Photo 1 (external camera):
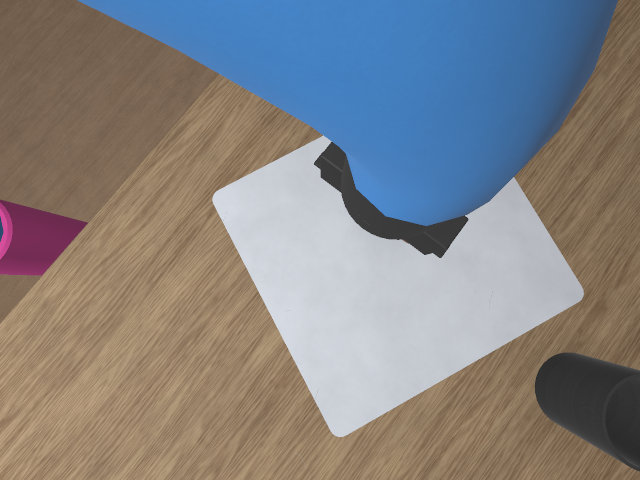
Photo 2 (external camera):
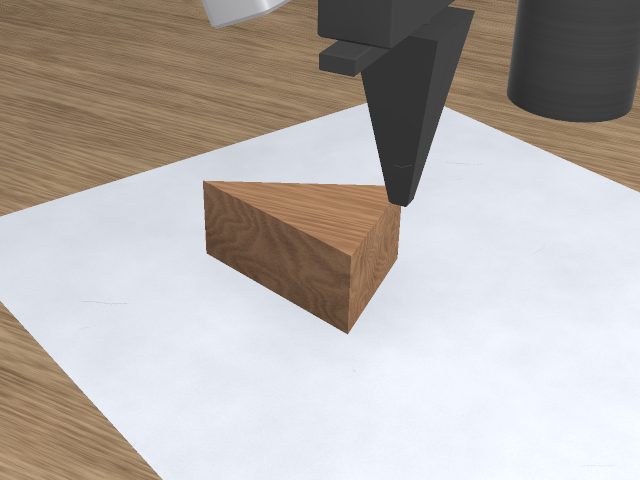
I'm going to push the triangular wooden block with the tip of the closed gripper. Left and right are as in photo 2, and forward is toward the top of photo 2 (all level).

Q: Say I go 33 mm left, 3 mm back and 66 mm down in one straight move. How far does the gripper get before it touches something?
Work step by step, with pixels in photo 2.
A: Path of the gripper's tip: (401, 202) to (315, 340)
Height above the table: 61 mm to -4 mm
After 29 mm, a finger hits the triangular wooden block at (352, 253).
Answer: About 29 mm
